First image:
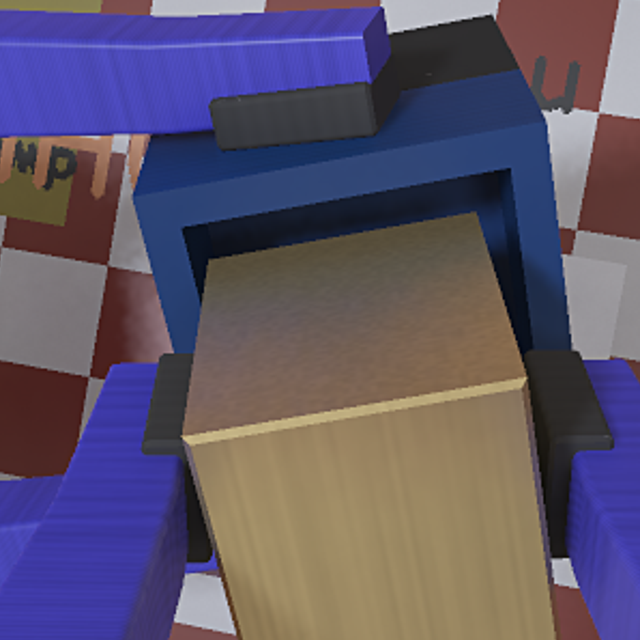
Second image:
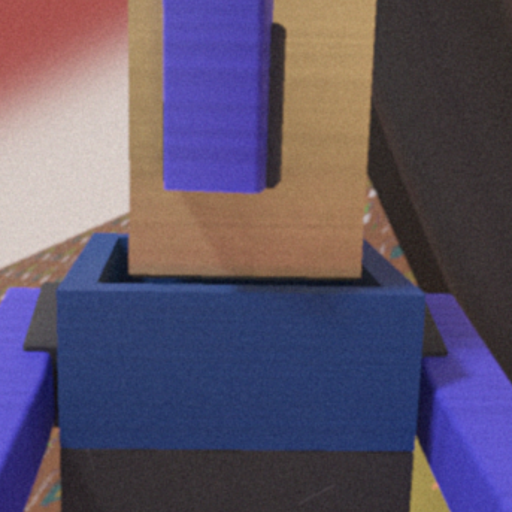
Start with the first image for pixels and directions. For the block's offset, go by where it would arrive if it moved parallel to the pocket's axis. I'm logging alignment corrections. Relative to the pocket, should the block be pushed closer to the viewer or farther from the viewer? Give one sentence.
It should be pushed closer to the viewer.
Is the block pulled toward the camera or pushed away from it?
pushed
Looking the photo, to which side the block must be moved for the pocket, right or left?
Right
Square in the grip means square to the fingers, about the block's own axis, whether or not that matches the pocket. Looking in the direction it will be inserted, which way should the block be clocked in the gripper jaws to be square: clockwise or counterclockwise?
Clockwise
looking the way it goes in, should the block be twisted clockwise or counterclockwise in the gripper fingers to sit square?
clockwise
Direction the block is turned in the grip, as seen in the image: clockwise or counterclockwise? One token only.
counterclockwise
